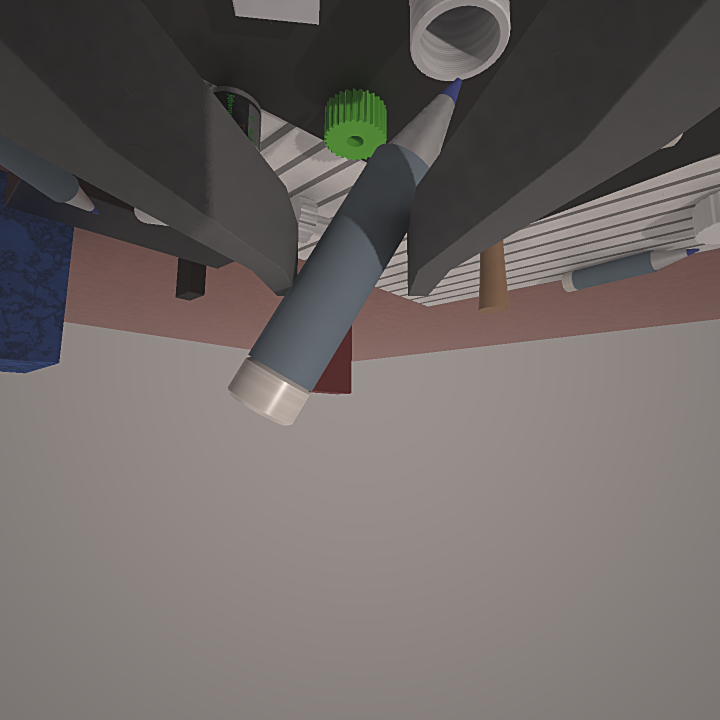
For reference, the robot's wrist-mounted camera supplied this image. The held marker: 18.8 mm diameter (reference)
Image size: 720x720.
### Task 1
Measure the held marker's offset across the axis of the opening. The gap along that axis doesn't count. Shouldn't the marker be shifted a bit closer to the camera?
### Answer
Yes

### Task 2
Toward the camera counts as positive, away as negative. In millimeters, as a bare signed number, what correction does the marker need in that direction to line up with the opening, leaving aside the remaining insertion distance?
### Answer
3.1

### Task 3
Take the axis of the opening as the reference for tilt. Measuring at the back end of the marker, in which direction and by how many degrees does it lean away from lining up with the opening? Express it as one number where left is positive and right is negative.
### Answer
+29°

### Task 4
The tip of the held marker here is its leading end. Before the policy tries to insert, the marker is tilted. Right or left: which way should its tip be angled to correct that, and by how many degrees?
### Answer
Left, 29 degrees

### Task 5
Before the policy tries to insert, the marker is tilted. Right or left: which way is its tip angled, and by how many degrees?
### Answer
Right, 29 degrees
